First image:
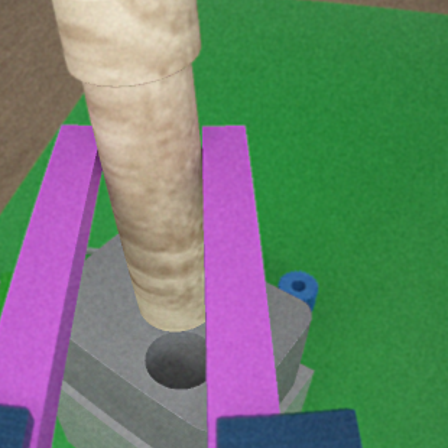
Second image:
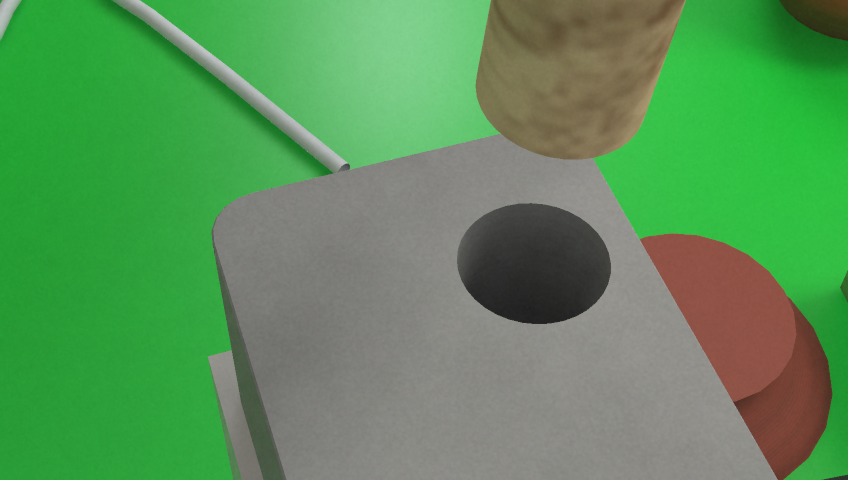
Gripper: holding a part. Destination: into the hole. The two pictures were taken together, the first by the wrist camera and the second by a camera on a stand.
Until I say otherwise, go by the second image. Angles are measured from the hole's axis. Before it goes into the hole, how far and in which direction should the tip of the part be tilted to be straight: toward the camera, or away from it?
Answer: 2° toward the camera
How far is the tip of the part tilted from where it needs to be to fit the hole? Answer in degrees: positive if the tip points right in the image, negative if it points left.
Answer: -5°
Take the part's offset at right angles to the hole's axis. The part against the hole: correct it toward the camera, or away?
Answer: toward the camera
